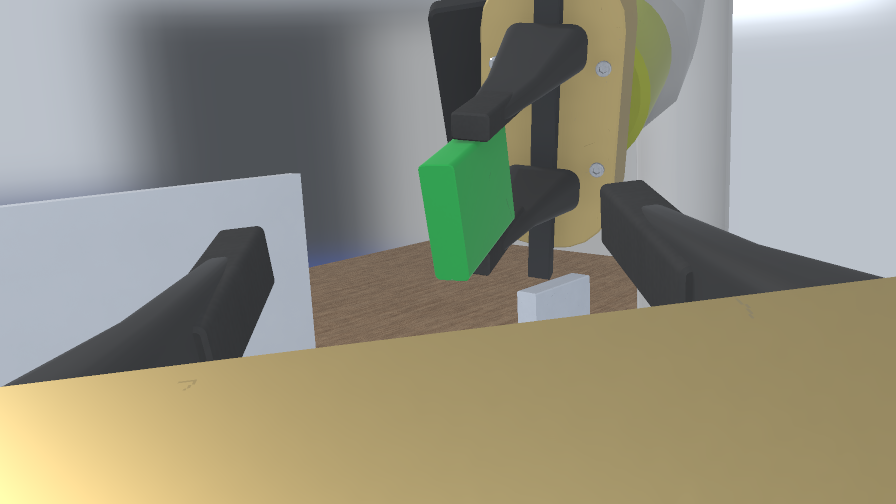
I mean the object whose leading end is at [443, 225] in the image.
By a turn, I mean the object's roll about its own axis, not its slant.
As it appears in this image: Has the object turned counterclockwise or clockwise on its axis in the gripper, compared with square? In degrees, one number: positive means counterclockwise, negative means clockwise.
7
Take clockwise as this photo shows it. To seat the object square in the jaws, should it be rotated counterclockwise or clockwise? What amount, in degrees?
clockwise, 7°
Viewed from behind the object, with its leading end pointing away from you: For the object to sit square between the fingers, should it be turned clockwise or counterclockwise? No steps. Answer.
counterclockwise
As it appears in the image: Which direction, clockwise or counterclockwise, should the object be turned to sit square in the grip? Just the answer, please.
clockwise
